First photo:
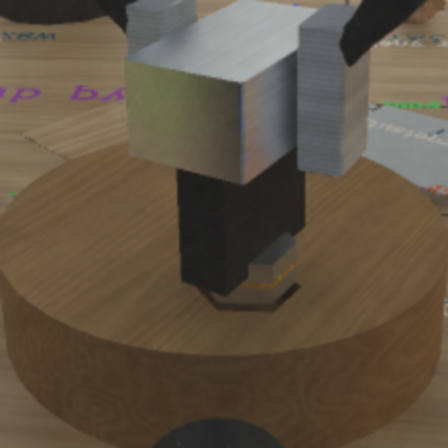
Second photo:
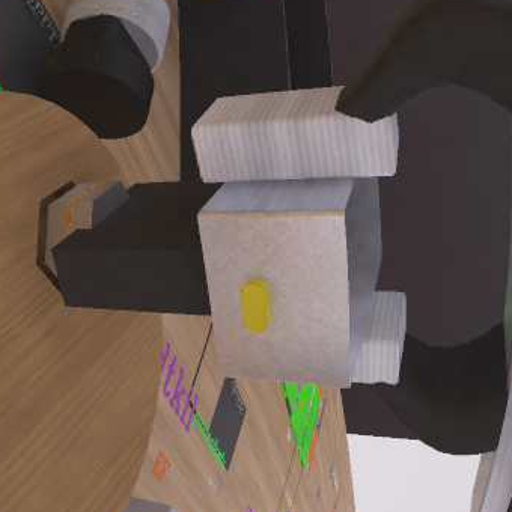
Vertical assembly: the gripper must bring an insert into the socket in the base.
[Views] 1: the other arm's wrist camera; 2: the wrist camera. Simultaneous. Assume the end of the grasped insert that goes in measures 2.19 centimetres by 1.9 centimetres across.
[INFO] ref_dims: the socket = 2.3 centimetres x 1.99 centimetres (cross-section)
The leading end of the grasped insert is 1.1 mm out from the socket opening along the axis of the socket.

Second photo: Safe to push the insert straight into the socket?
Yes. It's lined up and straight, so guide it straight in.
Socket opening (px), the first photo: (246, 285)
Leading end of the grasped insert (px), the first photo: (245, 280)
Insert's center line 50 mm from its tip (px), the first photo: (242, 59)
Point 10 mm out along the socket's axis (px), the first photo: (246, 244)
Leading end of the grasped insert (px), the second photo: (73, 239)
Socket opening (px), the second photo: (68, 238)
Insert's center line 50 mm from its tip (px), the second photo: (338, 238)
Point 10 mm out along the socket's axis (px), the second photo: (113, 238)
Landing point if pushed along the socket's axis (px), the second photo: (68, 239)
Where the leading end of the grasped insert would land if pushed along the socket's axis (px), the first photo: (245, 285)
